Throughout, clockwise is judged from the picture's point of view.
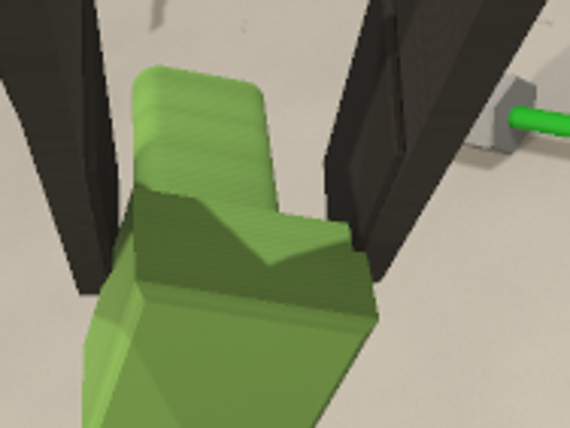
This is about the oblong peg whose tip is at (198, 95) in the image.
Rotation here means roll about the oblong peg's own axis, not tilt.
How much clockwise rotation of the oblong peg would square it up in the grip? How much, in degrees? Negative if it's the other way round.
-17
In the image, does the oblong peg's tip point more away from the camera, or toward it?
Away
